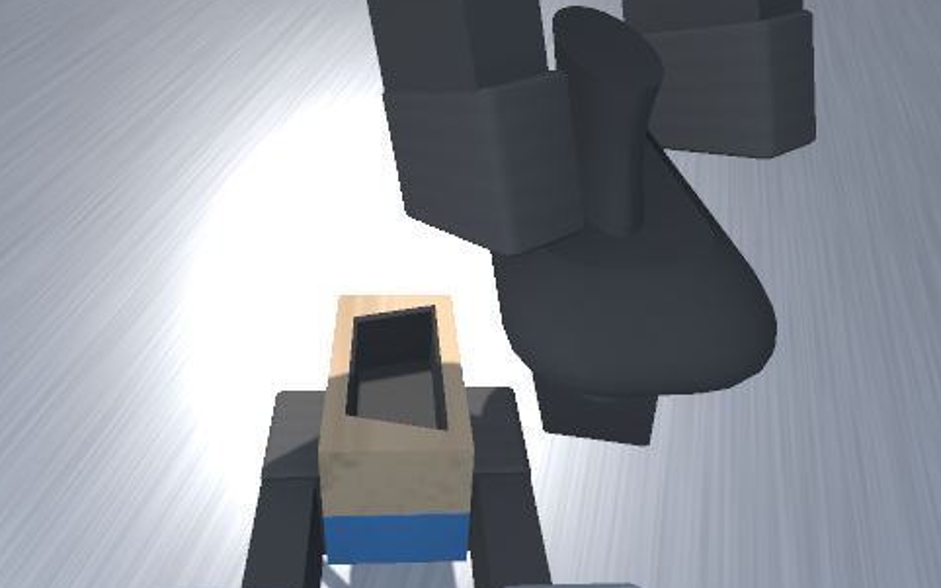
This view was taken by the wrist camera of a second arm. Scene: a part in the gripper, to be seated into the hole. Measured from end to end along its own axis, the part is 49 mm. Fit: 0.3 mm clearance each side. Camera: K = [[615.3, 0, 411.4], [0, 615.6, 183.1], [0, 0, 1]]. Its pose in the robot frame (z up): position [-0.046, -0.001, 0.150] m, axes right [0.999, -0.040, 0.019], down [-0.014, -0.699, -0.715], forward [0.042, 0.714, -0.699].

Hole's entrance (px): (395,360)
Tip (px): (574,372)
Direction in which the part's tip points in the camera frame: [0.08, 0.86, 0.50]
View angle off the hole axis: 48°
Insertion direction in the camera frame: [-0.01, 0.90, 0.43]
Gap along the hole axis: 5.4 mm
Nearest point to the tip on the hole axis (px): (395,333)
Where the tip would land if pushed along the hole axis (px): (570,400)

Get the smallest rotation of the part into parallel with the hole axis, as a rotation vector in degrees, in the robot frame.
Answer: [-4, 5, -2]

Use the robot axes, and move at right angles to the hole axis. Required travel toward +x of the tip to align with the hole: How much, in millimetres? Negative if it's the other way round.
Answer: -25.8

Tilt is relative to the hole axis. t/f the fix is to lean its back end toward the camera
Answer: false

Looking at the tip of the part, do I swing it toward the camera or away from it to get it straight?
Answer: Toward

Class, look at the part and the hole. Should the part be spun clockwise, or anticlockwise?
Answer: anticlockwise

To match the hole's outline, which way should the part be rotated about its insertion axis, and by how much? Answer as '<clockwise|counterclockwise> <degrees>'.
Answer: counterclockwise 2

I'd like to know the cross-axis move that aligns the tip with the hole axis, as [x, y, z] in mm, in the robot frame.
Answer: [-25.8, 9.1, -3.1]

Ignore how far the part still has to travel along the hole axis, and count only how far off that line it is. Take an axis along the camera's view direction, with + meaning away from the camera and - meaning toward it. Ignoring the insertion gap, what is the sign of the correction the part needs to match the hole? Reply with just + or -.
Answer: +

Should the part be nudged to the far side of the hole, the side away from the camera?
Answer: Yes

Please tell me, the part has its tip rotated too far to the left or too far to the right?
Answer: Too far to the right.
